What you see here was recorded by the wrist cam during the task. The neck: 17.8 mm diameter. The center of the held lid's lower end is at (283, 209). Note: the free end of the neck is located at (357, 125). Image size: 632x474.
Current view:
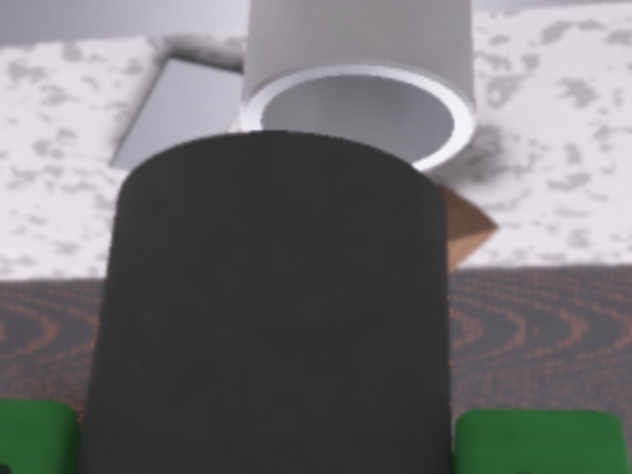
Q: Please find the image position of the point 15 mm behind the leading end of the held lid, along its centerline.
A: (269, 426)
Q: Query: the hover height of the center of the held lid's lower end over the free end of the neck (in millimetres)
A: 7.4 mm
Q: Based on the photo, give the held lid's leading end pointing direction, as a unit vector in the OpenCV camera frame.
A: [0.01, -0.78, 0.63]
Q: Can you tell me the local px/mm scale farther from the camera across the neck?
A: 6.6
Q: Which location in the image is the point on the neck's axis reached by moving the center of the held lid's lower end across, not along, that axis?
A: (355, 216)
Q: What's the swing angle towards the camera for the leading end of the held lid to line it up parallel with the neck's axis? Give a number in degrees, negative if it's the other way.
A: 0.0
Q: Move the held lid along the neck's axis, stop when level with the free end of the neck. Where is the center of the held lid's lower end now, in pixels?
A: (289, 118)
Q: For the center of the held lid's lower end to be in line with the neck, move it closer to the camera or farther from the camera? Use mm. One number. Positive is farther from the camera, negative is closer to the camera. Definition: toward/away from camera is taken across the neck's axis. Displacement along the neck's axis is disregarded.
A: 0.7
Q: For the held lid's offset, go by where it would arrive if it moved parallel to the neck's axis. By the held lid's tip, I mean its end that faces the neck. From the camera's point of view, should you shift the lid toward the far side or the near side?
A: The far side
